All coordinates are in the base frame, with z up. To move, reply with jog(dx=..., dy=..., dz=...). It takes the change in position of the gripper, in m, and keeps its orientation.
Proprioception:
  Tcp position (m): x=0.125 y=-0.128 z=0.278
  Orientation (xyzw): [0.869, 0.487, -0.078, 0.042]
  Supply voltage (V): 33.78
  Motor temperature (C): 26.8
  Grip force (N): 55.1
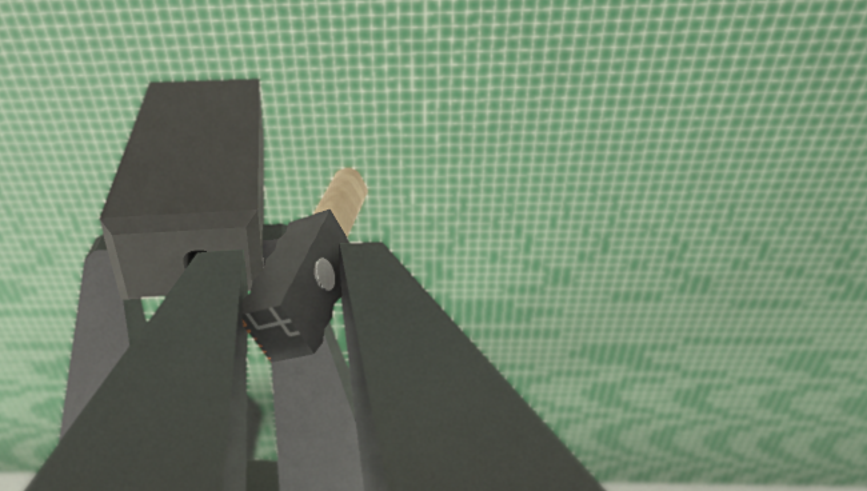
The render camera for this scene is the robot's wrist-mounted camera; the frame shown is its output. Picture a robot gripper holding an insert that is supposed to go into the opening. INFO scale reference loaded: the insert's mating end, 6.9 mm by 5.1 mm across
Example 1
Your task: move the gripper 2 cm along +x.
jog(dx=0.020, dy=0.000, dz=0.000)

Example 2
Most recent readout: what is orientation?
[0.869, 0.487, -0.078, 0.042]
